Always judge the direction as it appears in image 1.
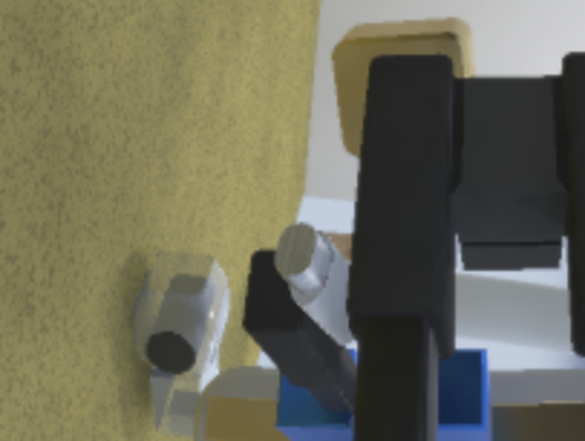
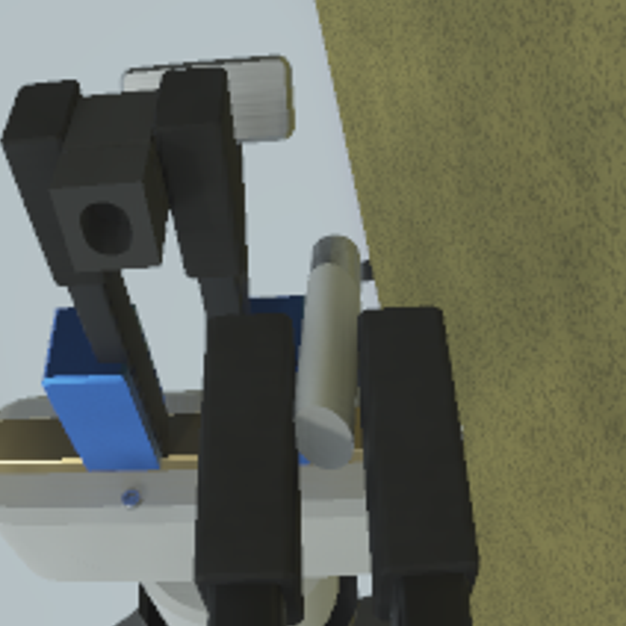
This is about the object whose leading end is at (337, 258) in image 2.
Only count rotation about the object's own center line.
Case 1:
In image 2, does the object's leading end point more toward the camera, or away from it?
away
